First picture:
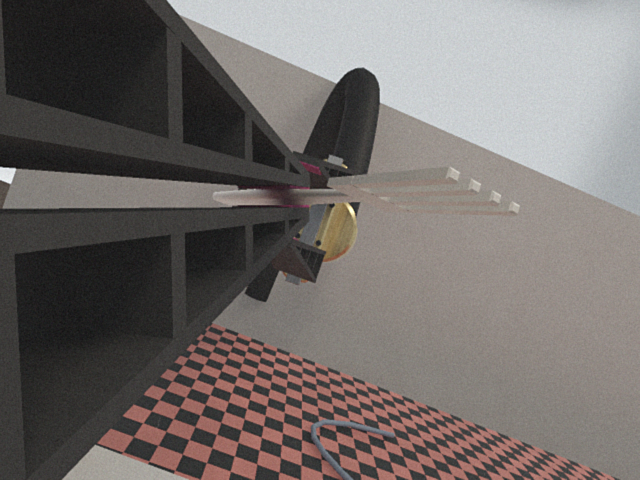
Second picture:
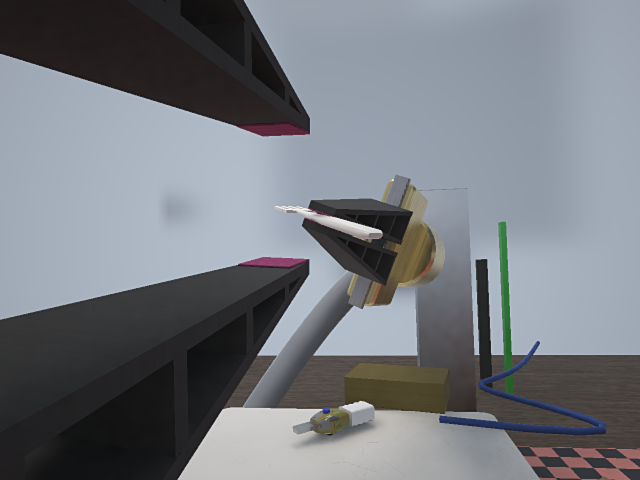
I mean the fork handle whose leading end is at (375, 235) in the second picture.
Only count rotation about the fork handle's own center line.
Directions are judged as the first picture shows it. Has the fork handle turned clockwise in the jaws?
Yes

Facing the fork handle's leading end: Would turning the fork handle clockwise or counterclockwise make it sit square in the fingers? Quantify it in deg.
Clockwise, 19°

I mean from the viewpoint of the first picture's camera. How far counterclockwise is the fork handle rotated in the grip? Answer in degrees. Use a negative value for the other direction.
-19

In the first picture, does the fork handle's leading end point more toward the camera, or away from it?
Away

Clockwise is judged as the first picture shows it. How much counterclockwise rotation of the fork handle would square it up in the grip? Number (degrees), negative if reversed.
19
